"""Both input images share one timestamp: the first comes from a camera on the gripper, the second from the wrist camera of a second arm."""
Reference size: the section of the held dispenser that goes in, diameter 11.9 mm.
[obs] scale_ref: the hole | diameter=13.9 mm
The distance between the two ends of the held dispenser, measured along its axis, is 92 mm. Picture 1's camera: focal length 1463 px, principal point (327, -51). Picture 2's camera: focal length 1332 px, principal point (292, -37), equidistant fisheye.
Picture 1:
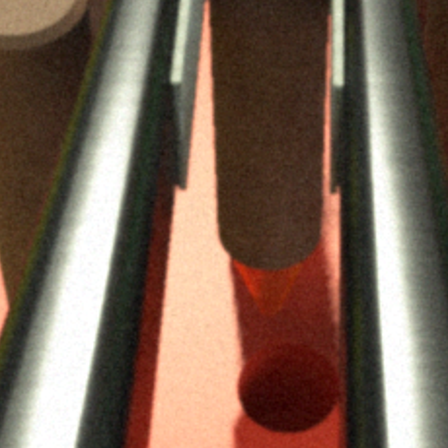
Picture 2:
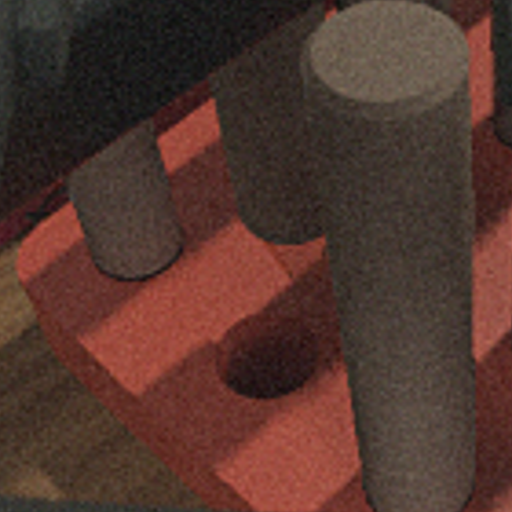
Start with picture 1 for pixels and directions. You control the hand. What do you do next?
Move the held dispenser 2.6 mm right and 9.4 mm toward the camera. Then slide it straight in.
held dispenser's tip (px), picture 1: (269, 309)
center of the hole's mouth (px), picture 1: (288, 387)
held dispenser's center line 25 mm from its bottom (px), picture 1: (269, 193)
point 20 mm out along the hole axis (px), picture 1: (289, 299)
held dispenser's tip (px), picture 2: (307, 286)
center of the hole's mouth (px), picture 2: (266, 355)
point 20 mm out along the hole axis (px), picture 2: (246, 266)
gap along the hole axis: 4.3 mm
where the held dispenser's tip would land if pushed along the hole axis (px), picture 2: (310, 304)
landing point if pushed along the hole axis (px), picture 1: (269, 327)
